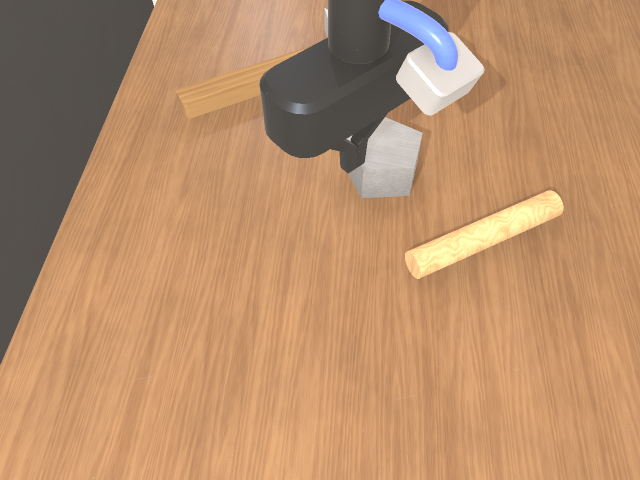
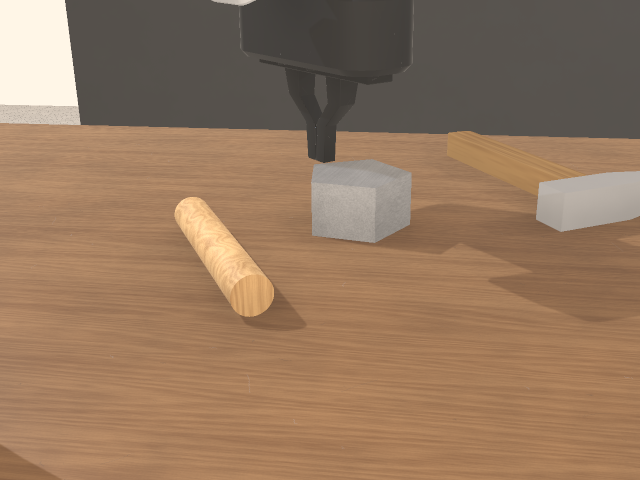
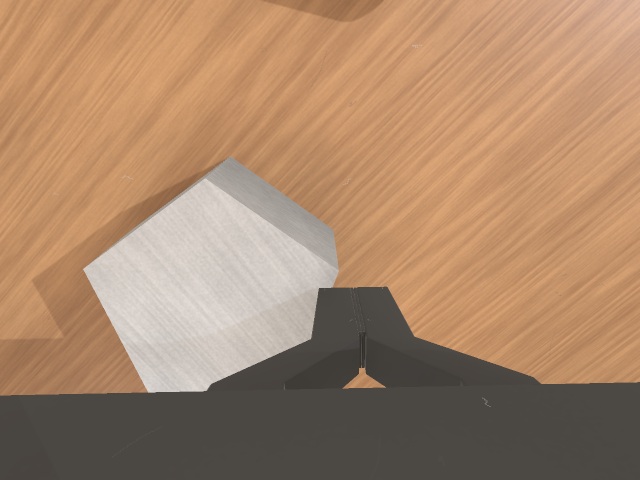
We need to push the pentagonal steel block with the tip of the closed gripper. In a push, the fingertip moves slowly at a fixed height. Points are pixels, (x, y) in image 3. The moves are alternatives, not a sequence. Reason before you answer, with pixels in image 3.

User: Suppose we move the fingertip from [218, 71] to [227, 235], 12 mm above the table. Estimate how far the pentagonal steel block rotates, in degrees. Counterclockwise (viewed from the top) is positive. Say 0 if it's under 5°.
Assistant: Center of mass: [226, 279]
The line of the push goes through the center of mass.
That leaves almost no lever to turn it.
Answer: 0

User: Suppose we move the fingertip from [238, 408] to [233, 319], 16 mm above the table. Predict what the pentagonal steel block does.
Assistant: Center of mass: [226, 279]
Looking along the push, its line passes 1 mm right of the center of mass.
That leaves almost no lever to turn it.
Answer: It slides along with almost no turn.

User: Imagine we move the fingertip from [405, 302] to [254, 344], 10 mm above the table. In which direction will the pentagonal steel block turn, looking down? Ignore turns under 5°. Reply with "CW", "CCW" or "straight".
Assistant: Center of mass: [226, 279]
Looking along the push, its line passes 30 mm left of the center of mass.
Pushing on the left turns it clockwise.
Answer: CW
